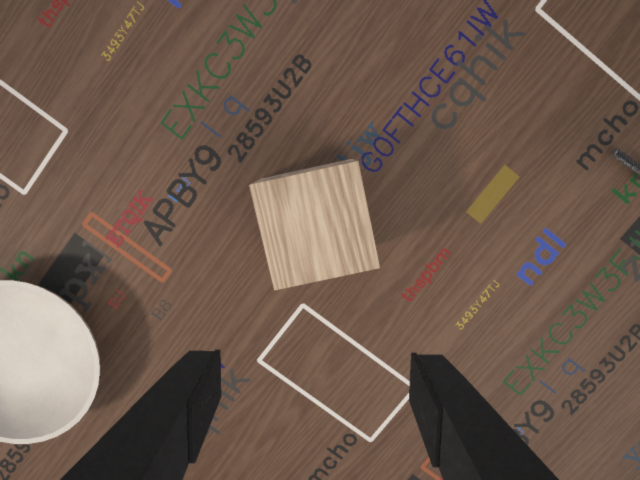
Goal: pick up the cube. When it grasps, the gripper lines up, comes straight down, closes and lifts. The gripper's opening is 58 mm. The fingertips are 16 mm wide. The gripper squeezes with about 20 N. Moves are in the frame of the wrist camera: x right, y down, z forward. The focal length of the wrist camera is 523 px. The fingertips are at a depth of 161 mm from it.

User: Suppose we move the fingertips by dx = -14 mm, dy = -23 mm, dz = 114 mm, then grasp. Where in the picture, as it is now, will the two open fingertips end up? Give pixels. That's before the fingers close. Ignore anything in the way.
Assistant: [235, 273] and [346, 275]

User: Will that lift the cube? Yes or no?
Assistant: No

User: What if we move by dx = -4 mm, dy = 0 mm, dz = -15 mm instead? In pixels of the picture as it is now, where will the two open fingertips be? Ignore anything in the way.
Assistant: [198, 386] and [405, 390]

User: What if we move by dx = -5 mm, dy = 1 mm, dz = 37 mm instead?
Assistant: [227, 350] and [380, 353]

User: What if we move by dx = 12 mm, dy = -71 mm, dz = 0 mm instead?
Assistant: [261, 140] and [449, 144]

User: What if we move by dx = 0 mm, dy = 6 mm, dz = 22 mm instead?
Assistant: [232, 375] and [399, 377]
